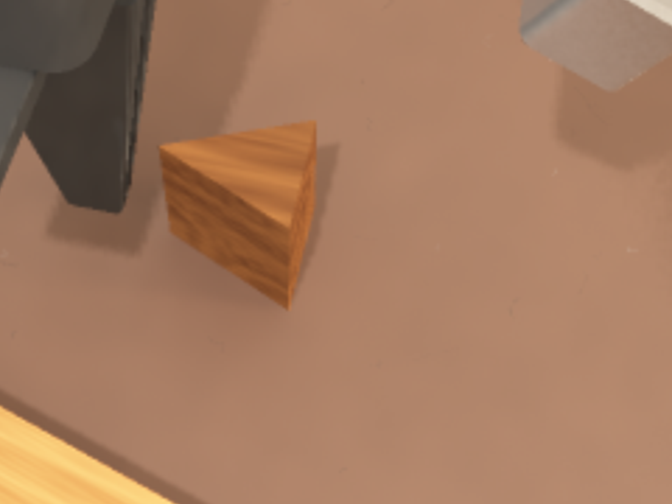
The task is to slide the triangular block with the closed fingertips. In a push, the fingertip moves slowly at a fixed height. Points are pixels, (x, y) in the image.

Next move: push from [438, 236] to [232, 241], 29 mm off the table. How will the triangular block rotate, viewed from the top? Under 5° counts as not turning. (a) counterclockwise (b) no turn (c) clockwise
c
